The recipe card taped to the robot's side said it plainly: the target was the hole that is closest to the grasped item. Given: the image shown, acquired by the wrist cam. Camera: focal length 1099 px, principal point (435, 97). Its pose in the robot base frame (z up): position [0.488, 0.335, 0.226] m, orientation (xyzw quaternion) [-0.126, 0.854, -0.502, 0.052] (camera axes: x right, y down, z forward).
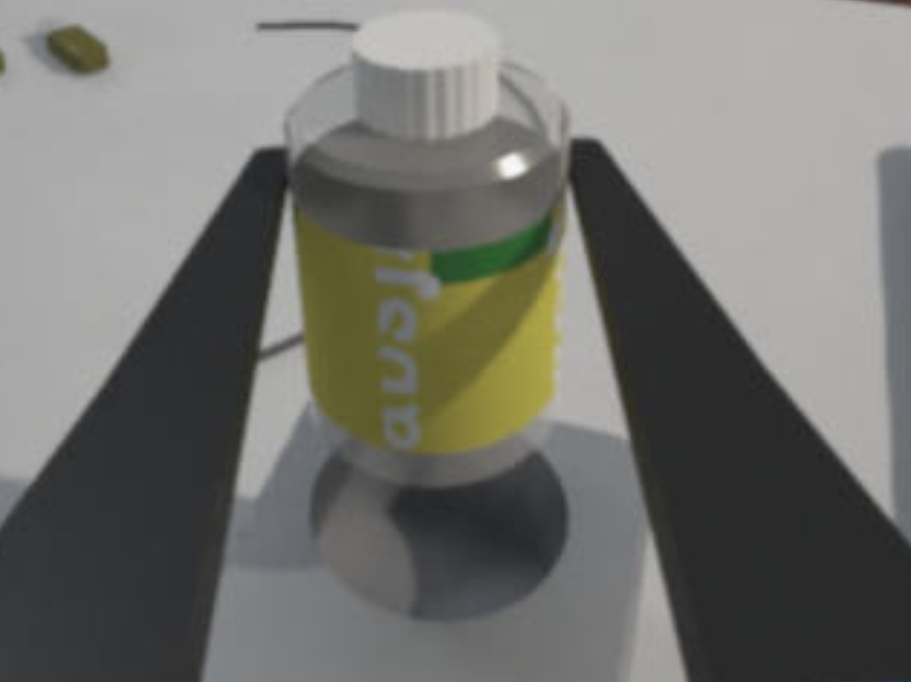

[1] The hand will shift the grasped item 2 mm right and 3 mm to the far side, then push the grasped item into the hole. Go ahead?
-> Not yet. That move goes the wrong way. Swing the grasped item's upper end 3° right and 2° to the near side, pivoting on its leading end. Shift the grasped item 2 mm right and 3 mm to the near side. Then slide it straight in.

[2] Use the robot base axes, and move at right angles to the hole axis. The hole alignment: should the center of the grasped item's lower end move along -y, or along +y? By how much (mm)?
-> +y, 3 mm

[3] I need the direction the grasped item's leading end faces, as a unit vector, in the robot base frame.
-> [-0.07, 0.03, -1.00]

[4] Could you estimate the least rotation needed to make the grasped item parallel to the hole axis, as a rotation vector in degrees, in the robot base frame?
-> [-2, -4, 0]

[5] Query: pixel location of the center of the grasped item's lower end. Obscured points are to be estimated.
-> (434, 399)

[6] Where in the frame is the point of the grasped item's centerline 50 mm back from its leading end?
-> (428, 173)

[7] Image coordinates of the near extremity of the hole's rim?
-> (433, 621)

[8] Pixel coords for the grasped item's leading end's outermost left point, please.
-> (322, 398)

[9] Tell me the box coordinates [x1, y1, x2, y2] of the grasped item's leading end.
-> [321, 328, 547, 485]

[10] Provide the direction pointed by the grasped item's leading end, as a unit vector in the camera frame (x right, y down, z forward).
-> [0.02, 0.89, 0.45]

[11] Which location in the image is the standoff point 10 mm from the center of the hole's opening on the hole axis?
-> (441, 469)

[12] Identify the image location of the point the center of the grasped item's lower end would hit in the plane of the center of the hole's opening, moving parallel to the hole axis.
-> (430, 490)

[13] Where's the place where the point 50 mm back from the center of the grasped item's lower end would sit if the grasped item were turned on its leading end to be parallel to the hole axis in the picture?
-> (445, 180)
